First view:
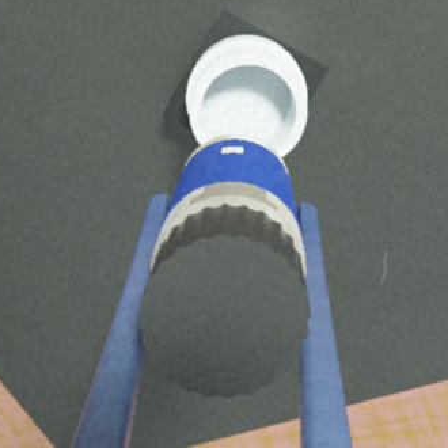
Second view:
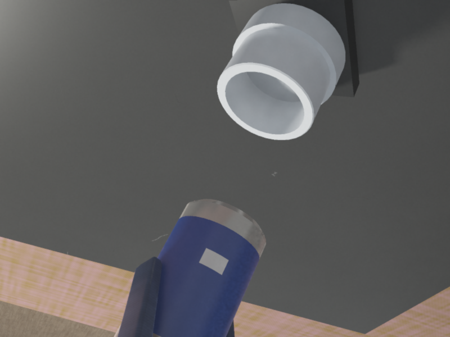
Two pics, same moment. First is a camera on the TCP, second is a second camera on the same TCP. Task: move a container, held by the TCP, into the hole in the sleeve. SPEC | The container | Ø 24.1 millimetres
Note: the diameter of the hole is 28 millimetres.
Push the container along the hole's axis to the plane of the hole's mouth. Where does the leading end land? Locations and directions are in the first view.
x=234, y=131
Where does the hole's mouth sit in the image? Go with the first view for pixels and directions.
x=248, y=111
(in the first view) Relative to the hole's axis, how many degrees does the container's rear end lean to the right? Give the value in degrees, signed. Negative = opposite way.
-2
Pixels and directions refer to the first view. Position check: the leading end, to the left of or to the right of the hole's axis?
Left
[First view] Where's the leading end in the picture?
x=235, y=184
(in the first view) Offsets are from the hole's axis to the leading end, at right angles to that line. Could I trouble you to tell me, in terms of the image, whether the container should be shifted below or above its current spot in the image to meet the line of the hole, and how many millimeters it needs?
Above, 5.9 mm
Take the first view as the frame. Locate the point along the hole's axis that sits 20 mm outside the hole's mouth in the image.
x=250, y=129
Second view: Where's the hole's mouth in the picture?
x=263, y=104
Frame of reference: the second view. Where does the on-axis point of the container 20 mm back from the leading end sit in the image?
x=196, y=285
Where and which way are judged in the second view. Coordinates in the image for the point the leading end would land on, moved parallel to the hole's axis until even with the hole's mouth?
x=284, y=108
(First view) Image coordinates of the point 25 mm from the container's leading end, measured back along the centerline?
x=232, y=226
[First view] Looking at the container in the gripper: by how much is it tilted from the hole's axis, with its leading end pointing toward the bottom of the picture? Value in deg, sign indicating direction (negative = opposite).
2
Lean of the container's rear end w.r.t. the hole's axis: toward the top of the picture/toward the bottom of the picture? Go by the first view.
Up
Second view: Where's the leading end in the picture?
x=228, y=220
